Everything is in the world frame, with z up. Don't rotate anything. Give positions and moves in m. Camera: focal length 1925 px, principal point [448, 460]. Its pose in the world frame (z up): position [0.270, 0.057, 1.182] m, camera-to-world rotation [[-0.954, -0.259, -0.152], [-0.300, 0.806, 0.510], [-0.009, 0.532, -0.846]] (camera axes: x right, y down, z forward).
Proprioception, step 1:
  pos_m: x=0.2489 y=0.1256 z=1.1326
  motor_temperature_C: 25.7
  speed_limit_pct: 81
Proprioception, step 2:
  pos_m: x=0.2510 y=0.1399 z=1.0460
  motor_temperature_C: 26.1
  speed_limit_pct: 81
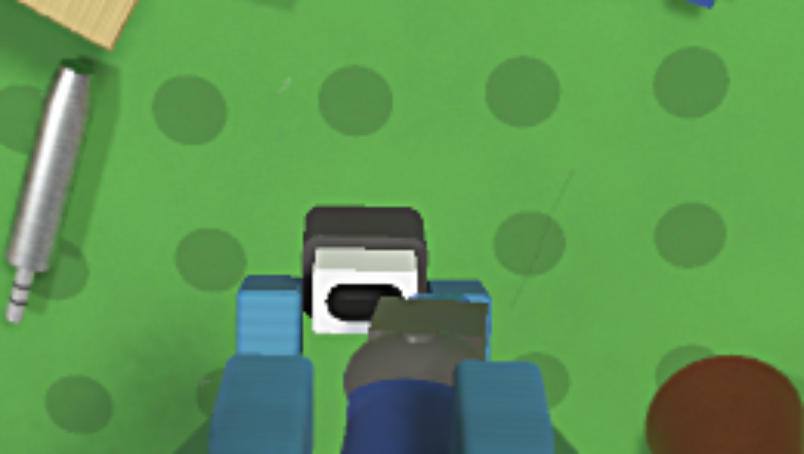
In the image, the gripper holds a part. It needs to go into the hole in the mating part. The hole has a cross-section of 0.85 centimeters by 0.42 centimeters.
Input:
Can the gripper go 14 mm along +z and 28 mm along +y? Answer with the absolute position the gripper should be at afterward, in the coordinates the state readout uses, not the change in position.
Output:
x=0.2510 y=0.1679 z=1.0600

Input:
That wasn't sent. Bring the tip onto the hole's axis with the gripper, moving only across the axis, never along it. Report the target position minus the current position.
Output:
x=0.0073 y=0.0034 z=0.0007
